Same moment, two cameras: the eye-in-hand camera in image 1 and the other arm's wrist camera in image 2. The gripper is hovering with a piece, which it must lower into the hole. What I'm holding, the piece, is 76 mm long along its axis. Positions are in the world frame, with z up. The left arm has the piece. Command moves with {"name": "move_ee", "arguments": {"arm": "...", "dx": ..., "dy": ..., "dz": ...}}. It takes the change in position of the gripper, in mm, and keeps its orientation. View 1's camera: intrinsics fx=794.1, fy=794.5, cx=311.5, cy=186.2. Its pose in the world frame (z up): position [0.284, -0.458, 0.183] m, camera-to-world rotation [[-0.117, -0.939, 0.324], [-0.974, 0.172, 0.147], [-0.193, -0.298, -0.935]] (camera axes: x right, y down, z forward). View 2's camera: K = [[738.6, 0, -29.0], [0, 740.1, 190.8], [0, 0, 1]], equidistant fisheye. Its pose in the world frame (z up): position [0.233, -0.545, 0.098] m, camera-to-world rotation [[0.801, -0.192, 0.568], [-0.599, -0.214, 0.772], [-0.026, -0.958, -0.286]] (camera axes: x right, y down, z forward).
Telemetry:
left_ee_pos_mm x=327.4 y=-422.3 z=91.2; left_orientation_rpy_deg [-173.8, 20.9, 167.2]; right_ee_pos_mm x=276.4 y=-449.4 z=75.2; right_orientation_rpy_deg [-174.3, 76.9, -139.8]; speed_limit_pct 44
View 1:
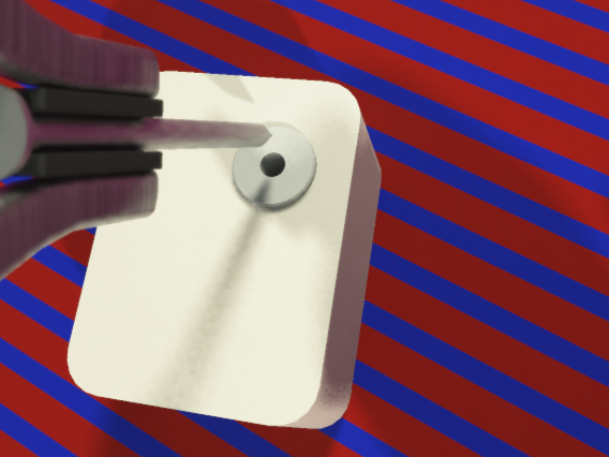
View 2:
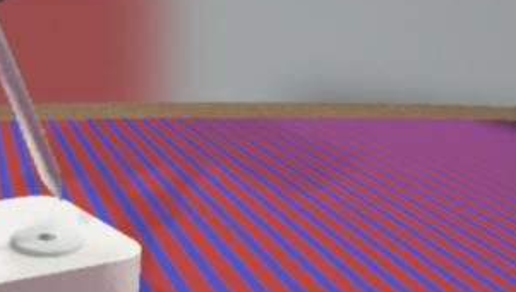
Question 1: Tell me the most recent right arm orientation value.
[-174.3, 76.9, -139.8]

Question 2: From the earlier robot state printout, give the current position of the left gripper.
x=327.4 y=-422.3 z=91.2

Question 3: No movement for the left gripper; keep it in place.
{"name": "move_ee", "arguments": {"arm": "left", "dx": 0.0, "dy": 0.0, "dz": 0.0}}

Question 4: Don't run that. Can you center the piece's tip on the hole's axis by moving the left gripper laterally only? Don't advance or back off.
{"name": "move_ee", "arguments": {"arm": "left", "dx": -2.6, "dy": 2.0, "dz": 0.0}}
